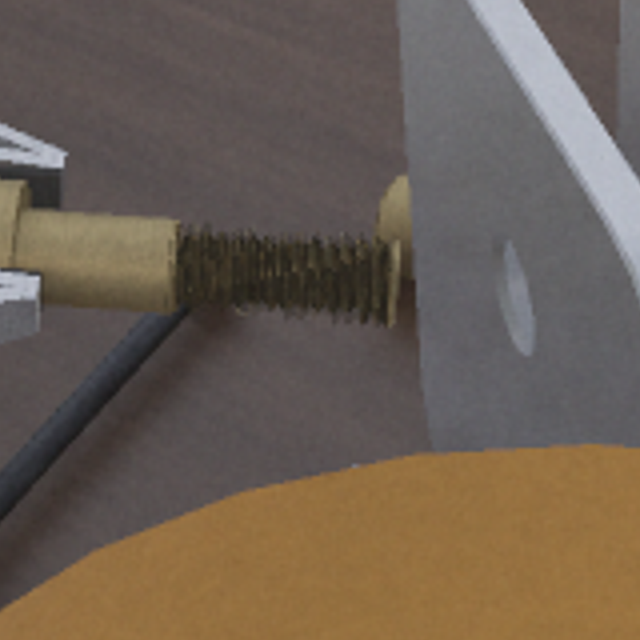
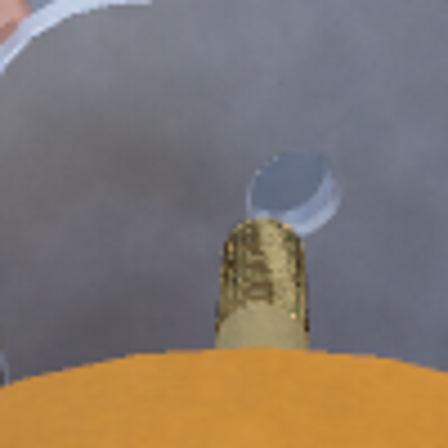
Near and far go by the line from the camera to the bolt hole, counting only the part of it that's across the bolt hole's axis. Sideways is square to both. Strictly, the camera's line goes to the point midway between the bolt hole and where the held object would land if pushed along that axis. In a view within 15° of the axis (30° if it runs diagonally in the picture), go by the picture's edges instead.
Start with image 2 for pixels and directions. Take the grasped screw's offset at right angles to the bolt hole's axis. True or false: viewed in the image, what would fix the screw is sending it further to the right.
True
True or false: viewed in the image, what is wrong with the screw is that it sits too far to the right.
False
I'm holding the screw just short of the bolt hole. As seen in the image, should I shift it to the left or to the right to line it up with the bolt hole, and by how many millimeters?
To the right, 6.9 mm
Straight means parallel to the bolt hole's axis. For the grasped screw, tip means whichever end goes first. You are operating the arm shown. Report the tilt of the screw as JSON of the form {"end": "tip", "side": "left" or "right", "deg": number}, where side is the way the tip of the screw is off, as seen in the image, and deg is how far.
{"end": "tip", "side": "right", "deg": 11}
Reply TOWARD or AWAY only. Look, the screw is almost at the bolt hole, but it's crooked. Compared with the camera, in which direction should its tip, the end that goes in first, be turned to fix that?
TOWARD
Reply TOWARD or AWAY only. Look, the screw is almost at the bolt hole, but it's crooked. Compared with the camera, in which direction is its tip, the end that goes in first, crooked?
AWAY
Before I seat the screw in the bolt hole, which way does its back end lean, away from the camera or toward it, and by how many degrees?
Toward the camera, by 16 degrees.
